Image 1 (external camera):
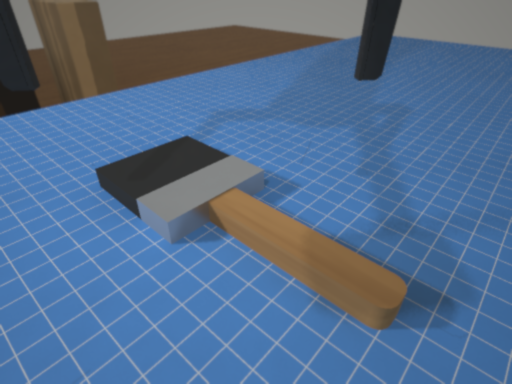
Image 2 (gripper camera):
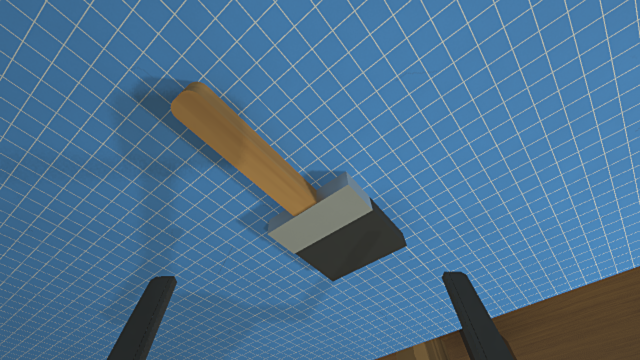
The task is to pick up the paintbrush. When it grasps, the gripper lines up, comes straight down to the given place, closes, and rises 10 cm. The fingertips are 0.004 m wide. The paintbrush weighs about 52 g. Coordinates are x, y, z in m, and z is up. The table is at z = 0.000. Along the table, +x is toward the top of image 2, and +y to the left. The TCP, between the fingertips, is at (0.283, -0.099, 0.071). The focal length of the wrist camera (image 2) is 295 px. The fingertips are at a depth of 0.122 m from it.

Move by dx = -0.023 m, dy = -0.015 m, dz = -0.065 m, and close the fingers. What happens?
It's held firmly, and lifts cleanly.

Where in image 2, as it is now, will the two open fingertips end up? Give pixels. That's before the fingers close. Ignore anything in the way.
(248, 209) and (420, 208)

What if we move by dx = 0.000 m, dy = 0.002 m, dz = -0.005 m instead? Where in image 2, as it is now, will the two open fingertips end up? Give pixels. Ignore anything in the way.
(175, 268) and (433, 264)

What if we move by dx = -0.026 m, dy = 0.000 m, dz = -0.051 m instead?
(219, 230) and (401, 228)
